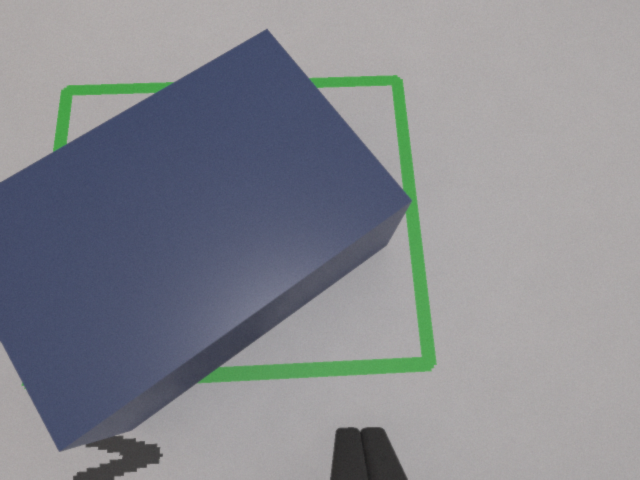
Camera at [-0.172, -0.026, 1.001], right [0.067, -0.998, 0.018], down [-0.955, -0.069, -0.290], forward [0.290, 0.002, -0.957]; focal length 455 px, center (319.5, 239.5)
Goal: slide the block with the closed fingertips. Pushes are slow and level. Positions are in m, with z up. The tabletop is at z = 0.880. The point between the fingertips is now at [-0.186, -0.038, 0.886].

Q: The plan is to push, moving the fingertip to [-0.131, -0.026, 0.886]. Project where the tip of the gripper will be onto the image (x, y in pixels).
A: [322, 217]

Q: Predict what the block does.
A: It slides, and turns counterclockwise by about 25° (seen from above).

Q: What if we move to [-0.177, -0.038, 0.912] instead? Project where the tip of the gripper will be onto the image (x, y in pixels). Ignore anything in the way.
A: [375, 412]

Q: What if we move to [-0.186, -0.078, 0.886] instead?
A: [530, 456]
